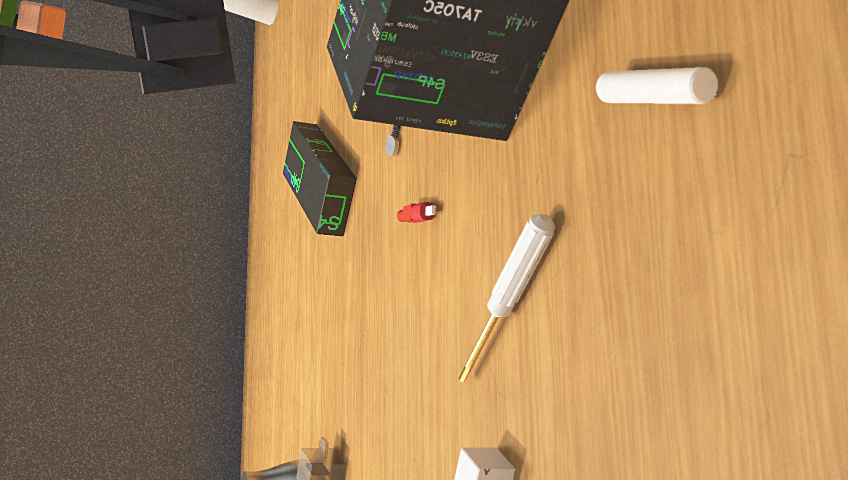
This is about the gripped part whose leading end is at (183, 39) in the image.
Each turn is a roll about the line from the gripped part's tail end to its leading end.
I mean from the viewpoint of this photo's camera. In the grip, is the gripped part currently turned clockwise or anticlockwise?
anticlockwise

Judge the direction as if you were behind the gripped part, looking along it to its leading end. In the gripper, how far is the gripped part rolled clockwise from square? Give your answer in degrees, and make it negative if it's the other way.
20.1
